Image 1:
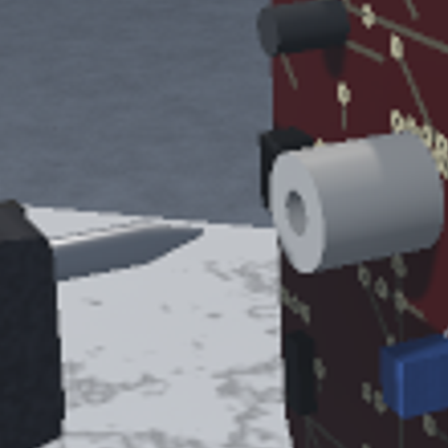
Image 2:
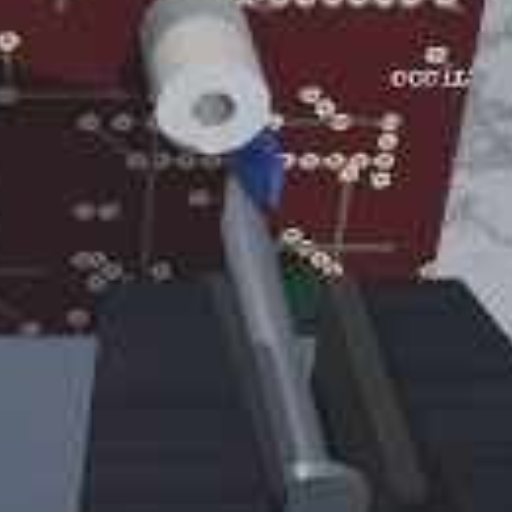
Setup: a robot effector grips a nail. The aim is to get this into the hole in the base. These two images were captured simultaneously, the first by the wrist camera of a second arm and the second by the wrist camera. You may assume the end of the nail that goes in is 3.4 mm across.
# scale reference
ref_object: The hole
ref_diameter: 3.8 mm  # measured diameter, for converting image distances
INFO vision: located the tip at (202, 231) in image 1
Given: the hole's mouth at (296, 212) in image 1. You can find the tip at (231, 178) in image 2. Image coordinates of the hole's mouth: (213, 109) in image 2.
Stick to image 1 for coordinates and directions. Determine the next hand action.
It's lined up and straight, so guide it straight in.
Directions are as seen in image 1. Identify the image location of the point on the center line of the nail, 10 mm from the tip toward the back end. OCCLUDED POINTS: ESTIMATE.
(82, 254)
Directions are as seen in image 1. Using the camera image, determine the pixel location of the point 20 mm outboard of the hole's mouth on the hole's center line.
(59, 259)
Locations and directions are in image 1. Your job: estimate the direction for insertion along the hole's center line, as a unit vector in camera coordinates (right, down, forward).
[0.91, -0.16, 0.38]
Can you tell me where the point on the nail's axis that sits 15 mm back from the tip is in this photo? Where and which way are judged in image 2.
(269, 332)
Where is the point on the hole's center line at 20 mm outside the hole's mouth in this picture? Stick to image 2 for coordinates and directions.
(261, 296)
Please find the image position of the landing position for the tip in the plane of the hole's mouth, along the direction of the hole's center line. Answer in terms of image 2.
(213, 109)
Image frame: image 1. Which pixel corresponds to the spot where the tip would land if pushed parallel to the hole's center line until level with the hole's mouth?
(296, 213)
